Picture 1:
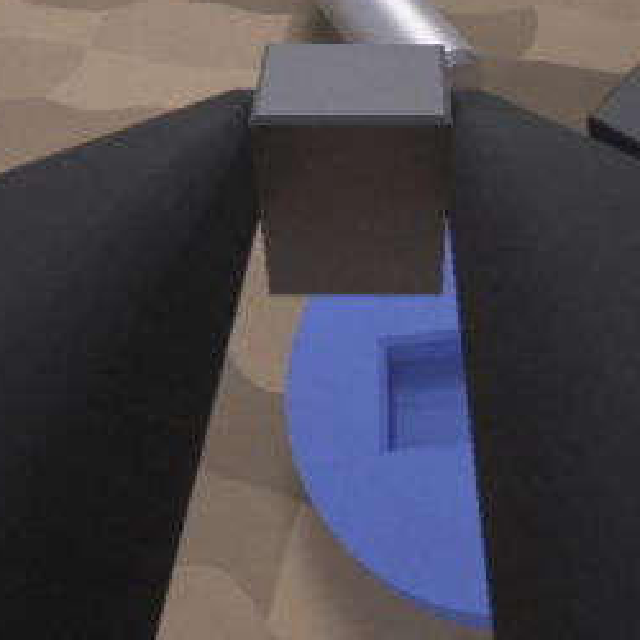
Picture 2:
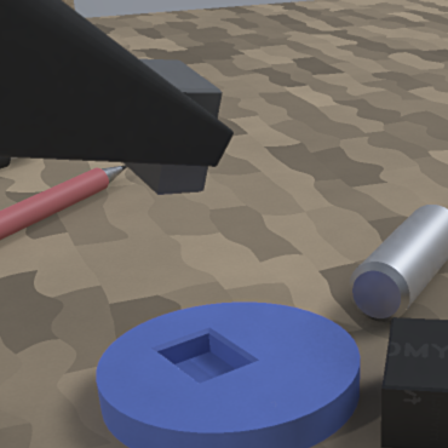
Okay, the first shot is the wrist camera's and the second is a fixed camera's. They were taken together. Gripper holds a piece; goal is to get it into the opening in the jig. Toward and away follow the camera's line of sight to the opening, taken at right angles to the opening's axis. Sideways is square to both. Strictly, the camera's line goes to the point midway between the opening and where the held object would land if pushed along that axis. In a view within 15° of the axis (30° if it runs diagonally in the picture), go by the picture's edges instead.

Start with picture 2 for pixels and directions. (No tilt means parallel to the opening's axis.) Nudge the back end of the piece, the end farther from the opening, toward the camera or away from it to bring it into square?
Away from it

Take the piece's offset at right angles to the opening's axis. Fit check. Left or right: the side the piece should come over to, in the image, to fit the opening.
Right

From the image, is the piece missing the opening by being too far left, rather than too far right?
Yes

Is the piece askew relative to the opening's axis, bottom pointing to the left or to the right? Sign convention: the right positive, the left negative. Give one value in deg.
-14

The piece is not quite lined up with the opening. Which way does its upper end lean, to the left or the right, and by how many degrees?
To the right, 14°

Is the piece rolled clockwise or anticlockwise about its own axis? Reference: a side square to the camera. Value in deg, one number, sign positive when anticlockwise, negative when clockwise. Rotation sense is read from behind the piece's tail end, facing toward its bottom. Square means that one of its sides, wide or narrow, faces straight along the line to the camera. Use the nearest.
33
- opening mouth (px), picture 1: [456, 385]
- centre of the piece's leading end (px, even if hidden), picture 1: [358, 253]
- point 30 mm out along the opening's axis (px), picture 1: [416, 285]
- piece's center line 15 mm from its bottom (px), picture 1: [354, 151]
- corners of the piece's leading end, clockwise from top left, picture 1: [286, 216], [432, 216], [436, 294], [276, 294]
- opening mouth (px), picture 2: [204, 353]
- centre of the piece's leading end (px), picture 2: [160, 177]
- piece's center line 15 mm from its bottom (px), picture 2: [171, 114]
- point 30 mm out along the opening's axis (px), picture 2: [193, 244]
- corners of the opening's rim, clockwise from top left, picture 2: [156, 348], [208, 329], [253, 359], [199, 380]
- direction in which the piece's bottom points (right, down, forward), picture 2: [-0.25, 0.81, 0.54]
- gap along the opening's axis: 46.7 mm
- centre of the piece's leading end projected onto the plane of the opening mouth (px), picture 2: [180, 355]
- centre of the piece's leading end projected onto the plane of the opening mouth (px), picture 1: [435, 421]

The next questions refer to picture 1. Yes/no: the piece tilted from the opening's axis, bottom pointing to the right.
no

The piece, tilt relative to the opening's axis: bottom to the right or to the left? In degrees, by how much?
15 degrees left
